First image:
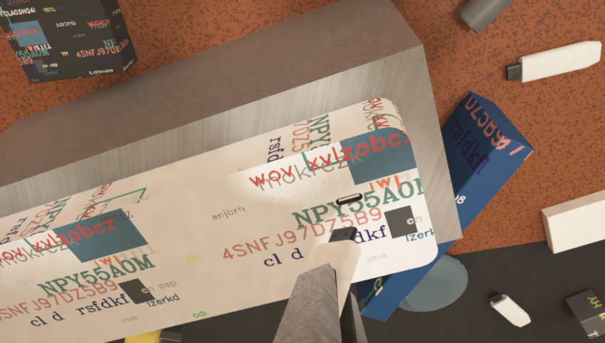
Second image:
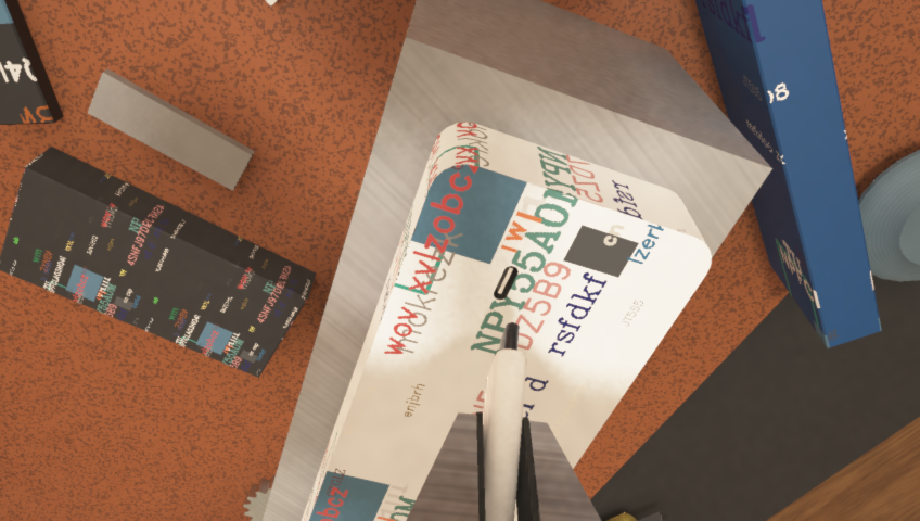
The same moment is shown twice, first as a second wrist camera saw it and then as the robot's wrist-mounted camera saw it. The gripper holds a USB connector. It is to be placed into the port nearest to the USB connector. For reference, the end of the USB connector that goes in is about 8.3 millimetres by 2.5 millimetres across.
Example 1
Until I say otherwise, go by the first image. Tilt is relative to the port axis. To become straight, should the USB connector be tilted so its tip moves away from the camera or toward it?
It should be tilted so its tip moves away from the camera.
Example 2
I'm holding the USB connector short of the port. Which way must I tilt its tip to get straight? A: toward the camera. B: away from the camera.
B
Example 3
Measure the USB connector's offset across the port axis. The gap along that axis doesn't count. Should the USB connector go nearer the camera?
Yes
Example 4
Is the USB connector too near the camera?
No
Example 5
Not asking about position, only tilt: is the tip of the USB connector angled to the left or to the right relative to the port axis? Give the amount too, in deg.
20° right
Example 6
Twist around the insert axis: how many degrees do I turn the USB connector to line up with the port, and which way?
10°, clockwise
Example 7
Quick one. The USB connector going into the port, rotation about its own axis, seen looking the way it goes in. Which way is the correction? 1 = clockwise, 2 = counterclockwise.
1
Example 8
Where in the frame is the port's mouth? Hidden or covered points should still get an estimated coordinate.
(349, 199)
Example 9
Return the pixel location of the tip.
(345, 230)
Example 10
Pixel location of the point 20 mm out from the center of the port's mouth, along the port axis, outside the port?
(355, 244)
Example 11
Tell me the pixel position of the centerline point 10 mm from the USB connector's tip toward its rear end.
(335, 256)
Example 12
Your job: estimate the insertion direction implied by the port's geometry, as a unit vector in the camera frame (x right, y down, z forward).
[0.00, -0.56, 0.83]
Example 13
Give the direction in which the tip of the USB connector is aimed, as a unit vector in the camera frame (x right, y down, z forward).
[0.33, -0.61, 0.72]
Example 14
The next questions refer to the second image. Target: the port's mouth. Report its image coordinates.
(505, 283)
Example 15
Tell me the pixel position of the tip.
(509, 333)
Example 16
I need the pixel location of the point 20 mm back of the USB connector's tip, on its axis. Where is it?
(499, 434)
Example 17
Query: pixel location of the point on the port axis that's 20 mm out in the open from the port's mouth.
(511, 350)
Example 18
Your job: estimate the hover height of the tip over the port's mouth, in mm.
12.1
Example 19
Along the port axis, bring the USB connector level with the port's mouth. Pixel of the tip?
(506, 294)
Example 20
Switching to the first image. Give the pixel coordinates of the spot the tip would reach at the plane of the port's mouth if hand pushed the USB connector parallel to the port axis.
(342, 204)
